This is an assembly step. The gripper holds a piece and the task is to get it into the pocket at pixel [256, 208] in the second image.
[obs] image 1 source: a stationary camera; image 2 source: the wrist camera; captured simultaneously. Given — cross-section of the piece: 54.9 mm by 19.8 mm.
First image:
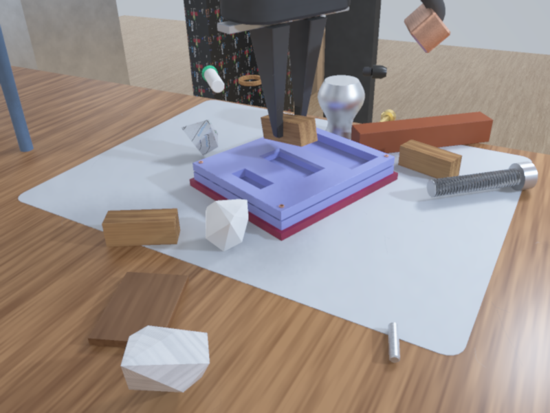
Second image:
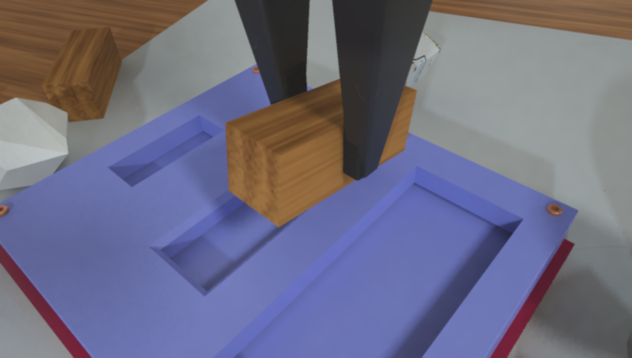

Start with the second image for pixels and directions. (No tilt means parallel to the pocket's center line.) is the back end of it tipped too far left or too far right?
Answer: right
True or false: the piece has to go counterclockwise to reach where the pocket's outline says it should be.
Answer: True.
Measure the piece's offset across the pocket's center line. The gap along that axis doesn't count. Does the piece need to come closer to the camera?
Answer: Yes.
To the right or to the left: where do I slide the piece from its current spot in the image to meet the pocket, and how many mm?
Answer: To the left, 21.7 mm
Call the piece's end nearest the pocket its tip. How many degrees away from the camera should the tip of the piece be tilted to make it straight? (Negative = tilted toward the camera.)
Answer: 7°
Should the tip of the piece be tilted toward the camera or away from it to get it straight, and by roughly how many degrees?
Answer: Away from the camera, 7°
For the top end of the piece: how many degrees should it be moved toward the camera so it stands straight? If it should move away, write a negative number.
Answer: +7°
